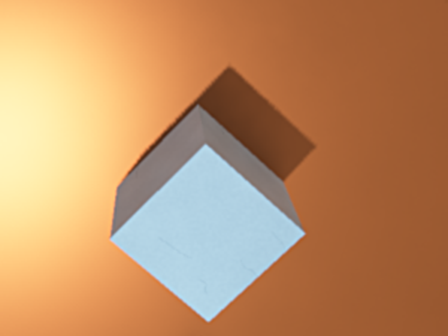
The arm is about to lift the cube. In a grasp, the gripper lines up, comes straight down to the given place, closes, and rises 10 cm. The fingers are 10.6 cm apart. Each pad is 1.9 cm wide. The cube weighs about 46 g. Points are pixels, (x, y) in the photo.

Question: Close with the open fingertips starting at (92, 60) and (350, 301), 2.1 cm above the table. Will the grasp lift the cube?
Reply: Yes.
